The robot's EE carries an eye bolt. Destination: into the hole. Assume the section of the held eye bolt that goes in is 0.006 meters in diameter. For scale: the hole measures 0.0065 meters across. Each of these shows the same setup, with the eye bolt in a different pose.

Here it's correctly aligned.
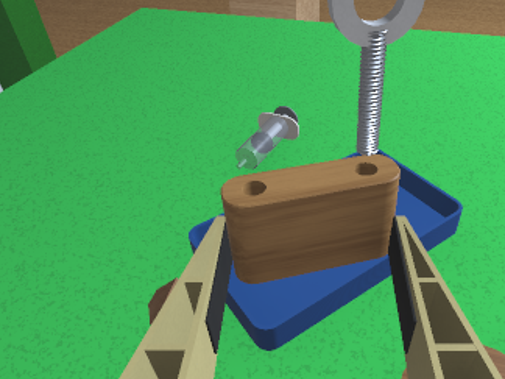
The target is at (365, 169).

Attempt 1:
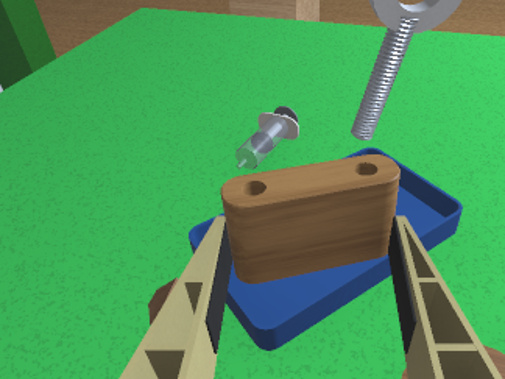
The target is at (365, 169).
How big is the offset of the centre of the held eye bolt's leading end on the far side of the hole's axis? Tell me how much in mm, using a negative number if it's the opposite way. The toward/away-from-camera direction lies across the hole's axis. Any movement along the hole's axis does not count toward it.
-0.4
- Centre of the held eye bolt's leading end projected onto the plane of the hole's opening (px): (359, 169)
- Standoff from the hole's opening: 10.9 mm

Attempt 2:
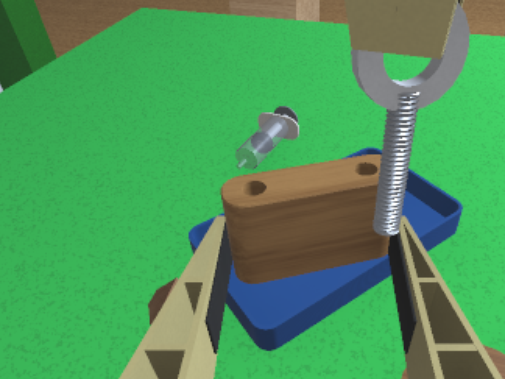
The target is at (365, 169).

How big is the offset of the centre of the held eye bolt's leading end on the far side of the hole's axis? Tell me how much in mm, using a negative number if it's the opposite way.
-26.7
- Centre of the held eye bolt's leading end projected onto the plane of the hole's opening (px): (385, 236)
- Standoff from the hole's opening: 2.2 mm

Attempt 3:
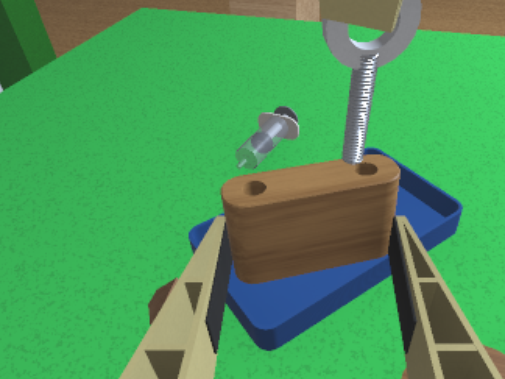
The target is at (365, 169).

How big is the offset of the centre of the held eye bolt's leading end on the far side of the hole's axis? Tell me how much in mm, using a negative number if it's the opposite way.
2.0
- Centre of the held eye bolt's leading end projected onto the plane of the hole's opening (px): (351, 164)
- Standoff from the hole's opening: 2.1 mm

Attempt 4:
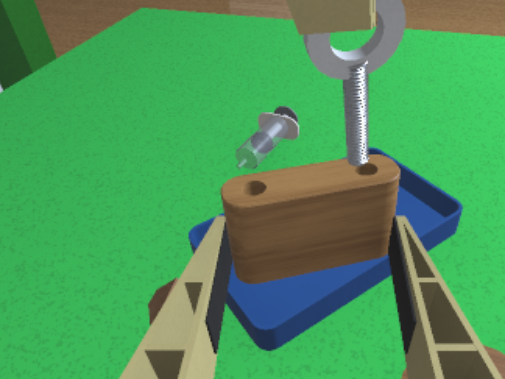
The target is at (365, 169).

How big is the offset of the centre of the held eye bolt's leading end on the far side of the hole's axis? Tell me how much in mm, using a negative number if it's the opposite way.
1.4
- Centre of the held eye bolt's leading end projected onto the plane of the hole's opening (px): (357, 165)
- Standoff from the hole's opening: 2.2 mm

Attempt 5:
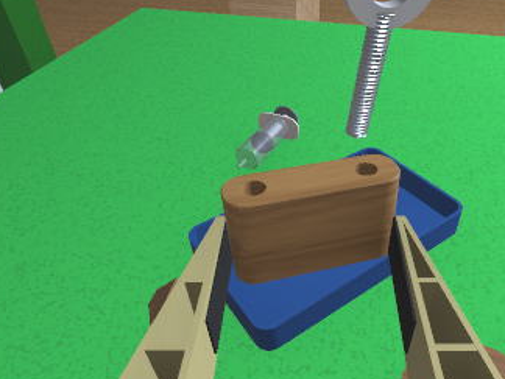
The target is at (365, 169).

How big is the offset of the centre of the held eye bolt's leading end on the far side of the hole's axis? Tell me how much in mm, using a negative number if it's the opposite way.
2.2
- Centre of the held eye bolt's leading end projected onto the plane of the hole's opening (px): (354, 164)
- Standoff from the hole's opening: 9.8 mm

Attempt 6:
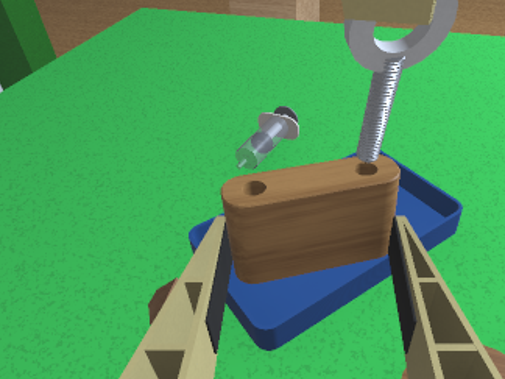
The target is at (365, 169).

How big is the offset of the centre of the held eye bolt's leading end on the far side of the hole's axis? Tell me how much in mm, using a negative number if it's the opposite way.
-3.2
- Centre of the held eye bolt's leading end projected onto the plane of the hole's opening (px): (365, 175)
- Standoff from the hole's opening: 6.6 mm

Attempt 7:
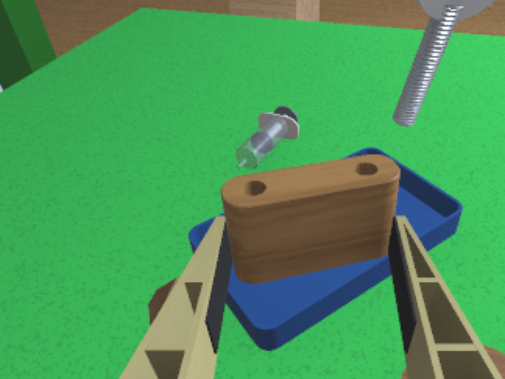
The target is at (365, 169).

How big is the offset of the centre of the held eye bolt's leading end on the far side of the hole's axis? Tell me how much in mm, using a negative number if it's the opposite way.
4.3
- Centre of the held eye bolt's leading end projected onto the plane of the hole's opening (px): (398, 163)
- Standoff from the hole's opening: 13.3 mm
